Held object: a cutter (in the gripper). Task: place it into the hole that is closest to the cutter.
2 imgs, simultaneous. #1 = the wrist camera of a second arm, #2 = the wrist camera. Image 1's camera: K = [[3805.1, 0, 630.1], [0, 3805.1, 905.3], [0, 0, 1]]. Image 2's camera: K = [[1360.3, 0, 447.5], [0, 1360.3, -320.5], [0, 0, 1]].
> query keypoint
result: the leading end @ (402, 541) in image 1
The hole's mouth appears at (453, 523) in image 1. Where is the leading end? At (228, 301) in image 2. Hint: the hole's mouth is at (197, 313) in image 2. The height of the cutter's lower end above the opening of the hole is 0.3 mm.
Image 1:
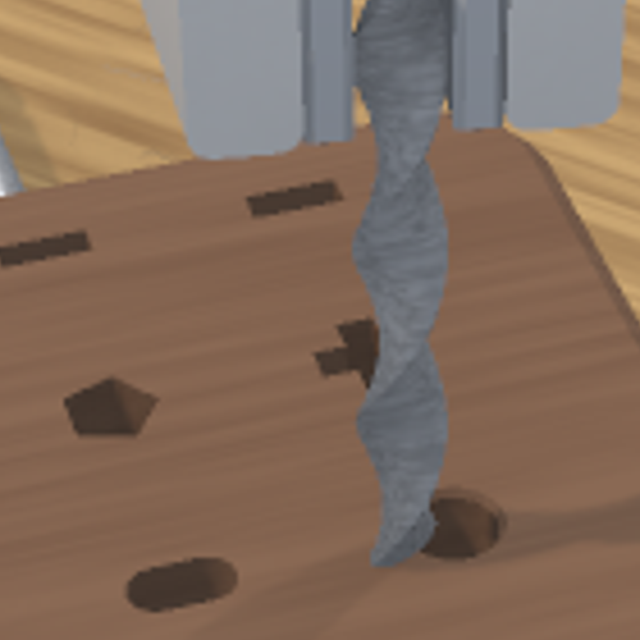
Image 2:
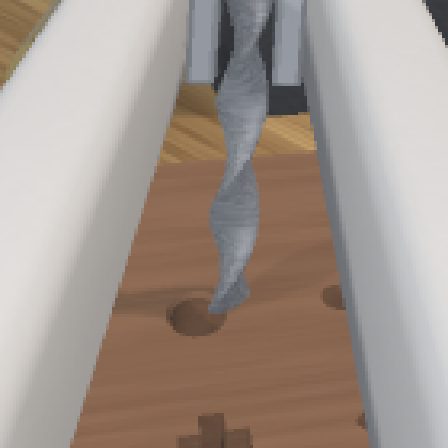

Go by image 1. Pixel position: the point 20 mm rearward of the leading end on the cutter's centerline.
(399, 267)
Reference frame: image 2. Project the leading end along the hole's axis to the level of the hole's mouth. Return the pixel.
(228, 303)
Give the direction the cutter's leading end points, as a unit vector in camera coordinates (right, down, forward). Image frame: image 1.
[-0.04, 0.62, 0.79]
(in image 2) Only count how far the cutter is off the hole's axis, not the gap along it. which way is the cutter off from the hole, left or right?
right
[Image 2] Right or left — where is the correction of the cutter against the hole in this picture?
Left
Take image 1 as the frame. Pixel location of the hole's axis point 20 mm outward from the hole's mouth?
(448, 230)
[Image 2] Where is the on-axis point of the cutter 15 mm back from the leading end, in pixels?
(237, 164)
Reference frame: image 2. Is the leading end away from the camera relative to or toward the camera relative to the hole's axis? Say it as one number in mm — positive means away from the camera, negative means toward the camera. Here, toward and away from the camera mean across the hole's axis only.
1.3
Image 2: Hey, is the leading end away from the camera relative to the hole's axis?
Yes
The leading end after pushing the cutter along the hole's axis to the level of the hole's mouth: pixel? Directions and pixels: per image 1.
(402, 545)
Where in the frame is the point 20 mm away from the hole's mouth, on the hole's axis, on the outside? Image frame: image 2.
(207, 137)
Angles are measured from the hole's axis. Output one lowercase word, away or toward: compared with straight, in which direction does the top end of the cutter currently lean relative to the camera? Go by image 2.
away
